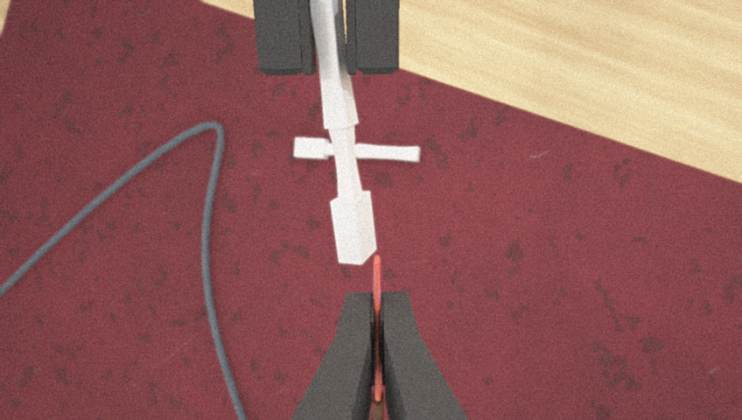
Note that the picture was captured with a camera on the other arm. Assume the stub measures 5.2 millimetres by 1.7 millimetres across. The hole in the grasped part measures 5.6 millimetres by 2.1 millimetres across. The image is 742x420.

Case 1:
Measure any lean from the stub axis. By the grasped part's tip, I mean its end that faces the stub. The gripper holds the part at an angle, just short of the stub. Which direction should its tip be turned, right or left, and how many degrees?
Left, 5 degrees
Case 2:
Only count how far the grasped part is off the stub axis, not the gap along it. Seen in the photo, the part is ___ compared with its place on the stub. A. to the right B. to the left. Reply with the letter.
B
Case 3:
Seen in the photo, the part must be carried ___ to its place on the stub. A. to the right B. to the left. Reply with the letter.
A
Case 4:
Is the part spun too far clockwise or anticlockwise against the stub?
clockwise
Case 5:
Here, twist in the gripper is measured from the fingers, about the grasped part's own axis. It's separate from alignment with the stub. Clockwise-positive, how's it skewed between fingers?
+26°
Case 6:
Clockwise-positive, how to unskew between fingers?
-26°
